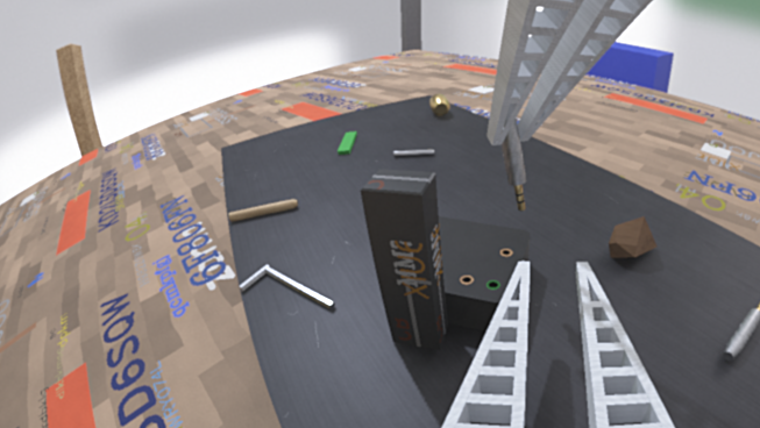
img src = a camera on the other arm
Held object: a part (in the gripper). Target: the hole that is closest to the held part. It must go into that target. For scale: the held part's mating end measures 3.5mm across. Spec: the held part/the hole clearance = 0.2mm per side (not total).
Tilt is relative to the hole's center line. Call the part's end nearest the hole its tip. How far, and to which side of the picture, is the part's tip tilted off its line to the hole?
11° to the right
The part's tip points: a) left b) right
b
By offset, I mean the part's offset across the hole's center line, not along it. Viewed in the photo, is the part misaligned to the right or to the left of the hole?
Right
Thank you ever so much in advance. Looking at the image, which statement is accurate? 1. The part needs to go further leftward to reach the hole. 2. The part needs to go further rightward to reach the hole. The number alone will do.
1
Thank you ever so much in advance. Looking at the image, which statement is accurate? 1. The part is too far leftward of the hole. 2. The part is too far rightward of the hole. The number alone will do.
2
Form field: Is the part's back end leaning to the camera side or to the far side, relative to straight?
The back end leans 2° to the far side.
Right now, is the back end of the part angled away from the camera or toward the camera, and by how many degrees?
Away from the camera, 2 degrees
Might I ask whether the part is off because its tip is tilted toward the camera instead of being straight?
Yes
